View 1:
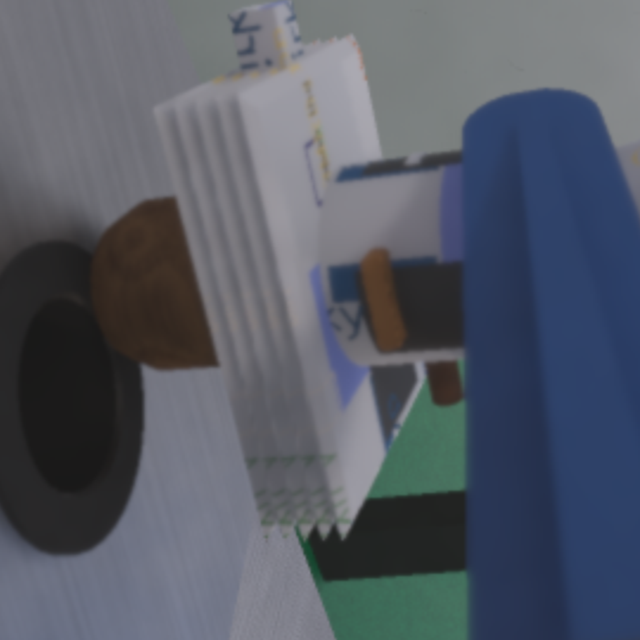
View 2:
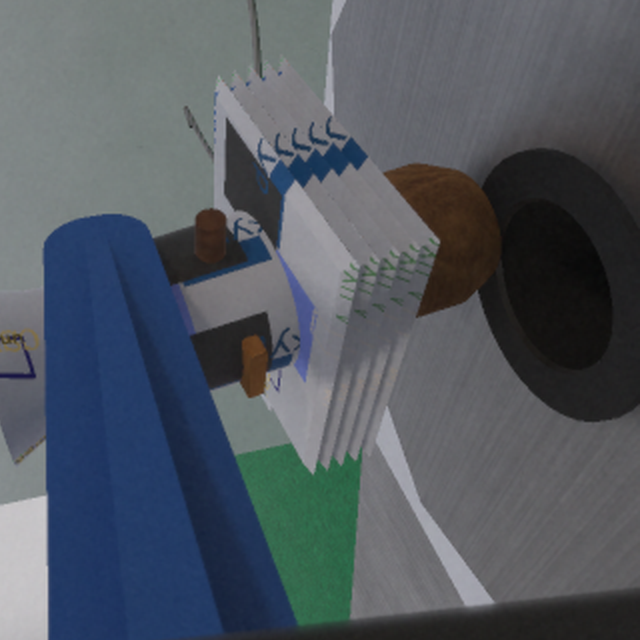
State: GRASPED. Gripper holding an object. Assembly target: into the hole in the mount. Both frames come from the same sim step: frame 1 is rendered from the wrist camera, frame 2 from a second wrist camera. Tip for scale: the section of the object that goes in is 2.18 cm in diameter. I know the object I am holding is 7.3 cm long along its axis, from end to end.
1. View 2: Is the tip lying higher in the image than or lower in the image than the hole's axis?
Higher
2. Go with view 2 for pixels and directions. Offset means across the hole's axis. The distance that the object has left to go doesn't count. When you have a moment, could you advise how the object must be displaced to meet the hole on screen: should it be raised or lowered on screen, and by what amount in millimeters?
Lowered, 10.8 mm
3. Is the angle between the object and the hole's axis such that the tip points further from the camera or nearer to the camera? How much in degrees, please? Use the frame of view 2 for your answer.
Further, 3°
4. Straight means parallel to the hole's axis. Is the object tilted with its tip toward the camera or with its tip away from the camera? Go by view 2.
It's tilted 3° with its tip away from the camera.
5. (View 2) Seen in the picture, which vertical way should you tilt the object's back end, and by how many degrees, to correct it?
Up, 5°
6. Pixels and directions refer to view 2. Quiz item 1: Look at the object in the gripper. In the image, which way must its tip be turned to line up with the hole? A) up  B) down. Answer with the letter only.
B
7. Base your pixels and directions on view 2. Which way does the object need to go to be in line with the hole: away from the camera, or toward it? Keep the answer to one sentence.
It needs to go toward the camera.
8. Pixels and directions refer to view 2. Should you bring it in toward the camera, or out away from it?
In toward the camera
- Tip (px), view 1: (129, 287)
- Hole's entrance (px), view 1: (75, 393)
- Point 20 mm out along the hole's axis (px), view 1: (240, 374)
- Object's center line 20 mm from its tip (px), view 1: (272, 273)
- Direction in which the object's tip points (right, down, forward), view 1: [-0.95, 0.11, 0.29]
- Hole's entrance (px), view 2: (547, 286)
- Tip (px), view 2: (461, 225)
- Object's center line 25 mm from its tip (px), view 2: (300, 276)
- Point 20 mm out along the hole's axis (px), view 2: (391, 321)
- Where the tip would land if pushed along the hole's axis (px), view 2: (468, 223)
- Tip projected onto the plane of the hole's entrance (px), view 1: (122, 288)
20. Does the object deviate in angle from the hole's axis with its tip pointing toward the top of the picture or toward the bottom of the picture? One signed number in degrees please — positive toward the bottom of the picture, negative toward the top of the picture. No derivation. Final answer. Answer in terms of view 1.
-2
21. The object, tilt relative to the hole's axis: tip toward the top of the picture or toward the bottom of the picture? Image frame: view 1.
Up
